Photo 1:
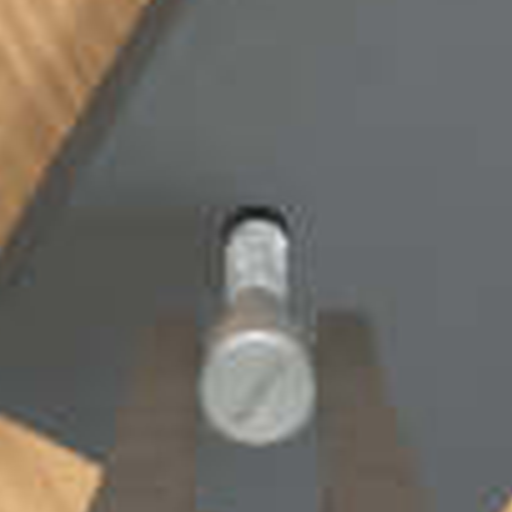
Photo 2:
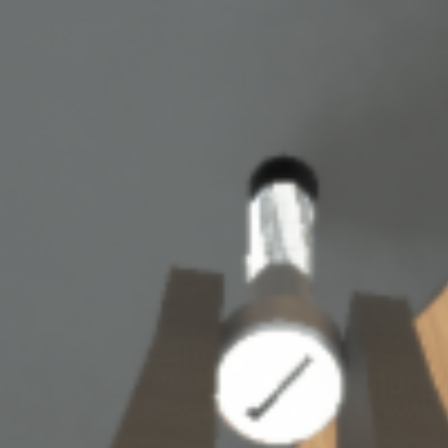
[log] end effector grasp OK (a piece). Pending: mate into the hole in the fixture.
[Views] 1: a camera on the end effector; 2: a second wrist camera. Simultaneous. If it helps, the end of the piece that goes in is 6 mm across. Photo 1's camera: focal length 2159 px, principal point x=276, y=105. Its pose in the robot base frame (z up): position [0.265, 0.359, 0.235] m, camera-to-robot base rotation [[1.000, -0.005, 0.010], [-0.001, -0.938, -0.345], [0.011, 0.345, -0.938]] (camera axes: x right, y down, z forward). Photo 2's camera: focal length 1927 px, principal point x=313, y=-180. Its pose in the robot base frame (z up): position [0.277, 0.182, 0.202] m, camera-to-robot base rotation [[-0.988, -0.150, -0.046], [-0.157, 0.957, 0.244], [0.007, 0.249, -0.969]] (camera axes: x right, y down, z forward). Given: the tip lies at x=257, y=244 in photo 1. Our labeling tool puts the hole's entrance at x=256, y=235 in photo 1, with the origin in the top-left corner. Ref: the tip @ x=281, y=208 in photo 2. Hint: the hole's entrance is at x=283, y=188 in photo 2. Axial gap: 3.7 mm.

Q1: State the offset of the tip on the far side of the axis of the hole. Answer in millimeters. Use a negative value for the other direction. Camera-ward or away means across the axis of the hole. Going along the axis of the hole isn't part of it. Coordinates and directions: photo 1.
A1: -0.5
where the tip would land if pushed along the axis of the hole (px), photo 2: x=281, y=192
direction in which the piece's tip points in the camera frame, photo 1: [-0.01, -0.34, 0.94]
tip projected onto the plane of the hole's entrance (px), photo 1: x=257, y=230
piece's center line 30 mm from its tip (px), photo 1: x=257, y=375
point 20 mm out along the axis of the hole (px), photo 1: x=257, y=317
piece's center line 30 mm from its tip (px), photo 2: x=279, y=367
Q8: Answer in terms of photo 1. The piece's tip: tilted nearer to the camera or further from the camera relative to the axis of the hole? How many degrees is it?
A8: 0°
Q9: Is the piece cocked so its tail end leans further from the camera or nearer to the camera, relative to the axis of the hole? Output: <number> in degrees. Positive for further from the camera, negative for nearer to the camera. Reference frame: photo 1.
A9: 0
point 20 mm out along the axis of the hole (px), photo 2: x=281, y=283
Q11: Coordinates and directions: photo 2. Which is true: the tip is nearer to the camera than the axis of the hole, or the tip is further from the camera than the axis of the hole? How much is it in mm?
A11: further, 0.5 mm
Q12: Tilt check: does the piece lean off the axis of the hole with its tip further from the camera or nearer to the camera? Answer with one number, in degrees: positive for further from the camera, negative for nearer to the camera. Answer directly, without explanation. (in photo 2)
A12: 0
